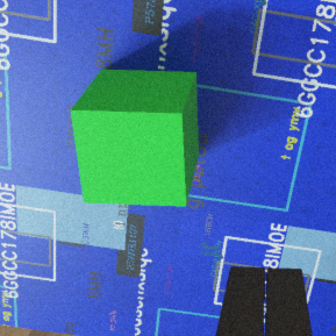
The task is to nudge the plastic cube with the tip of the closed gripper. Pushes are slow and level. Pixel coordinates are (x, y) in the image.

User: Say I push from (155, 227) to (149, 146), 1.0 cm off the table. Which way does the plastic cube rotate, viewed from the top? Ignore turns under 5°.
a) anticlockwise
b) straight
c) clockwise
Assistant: b

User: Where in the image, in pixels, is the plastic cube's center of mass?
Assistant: (141, 135)

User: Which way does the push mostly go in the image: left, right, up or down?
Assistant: up
